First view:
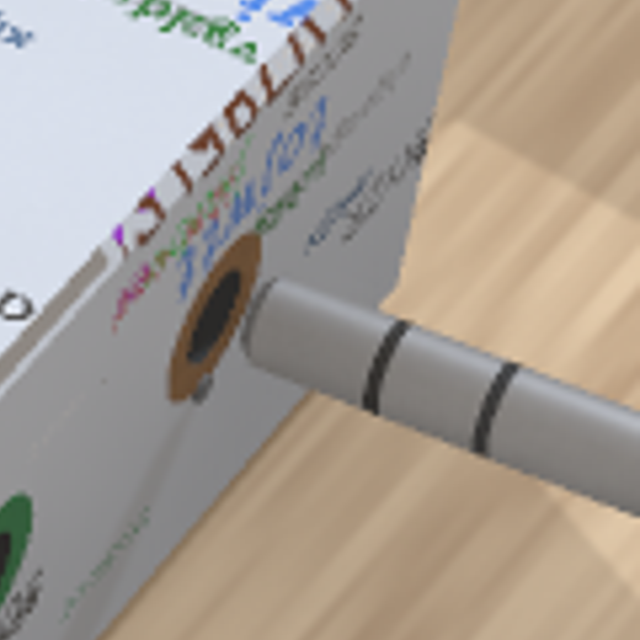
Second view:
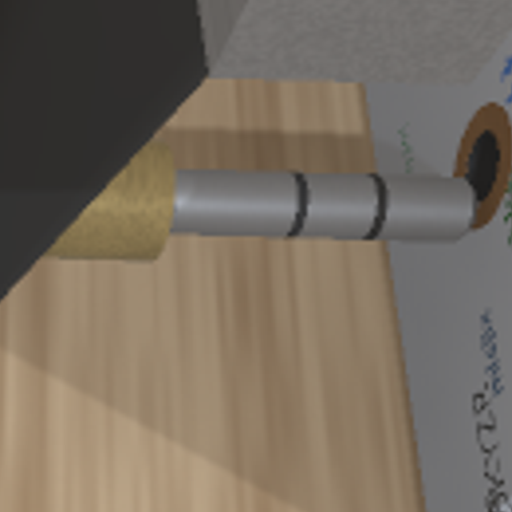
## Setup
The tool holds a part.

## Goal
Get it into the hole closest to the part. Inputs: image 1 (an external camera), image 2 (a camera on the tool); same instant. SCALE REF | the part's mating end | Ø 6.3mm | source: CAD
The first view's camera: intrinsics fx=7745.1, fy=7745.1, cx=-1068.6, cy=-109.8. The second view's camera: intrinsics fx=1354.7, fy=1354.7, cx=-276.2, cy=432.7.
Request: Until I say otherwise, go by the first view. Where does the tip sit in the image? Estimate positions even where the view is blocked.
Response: (255, 315)

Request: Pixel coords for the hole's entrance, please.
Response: (214, 317)

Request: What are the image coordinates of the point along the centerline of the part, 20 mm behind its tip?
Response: (544, 427)

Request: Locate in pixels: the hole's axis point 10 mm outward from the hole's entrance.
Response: (353, 383)

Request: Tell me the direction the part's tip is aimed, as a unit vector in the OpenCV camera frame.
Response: [-0.84, -0.33, 0.42]

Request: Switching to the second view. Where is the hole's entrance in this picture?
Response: (482, 166)

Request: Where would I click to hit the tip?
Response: (465, 210)

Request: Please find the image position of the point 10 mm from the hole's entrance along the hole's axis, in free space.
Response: (375, 162)

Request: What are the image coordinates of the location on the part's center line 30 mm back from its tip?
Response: (155, 201)

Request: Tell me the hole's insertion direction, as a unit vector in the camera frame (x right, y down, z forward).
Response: [0.99, 0.06, -0.08]

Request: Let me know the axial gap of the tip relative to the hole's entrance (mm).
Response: 1 mm

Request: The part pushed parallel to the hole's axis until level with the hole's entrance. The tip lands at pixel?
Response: (479, 210)

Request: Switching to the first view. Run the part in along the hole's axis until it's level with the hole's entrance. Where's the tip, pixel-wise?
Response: (238, 306)

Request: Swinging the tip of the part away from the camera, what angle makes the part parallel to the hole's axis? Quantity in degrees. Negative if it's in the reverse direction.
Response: 0

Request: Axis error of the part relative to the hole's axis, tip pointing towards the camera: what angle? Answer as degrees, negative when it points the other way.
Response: 0

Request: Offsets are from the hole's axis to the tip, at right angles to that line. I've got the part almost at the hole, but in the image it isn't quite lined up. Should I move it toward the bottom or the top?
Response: bottom

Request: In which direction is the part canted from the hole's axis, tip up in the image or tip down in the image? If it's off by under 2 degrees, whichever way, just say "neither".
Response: Down

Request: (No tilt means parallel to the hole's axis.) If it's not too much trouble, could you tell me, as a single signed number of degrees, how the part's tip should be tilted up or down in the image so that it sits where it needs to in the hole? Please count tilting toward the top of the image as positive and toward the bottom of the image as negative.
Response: +4°

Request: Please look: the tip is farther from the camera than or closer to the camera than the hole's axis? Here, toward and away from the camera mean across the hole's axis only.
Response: Farther
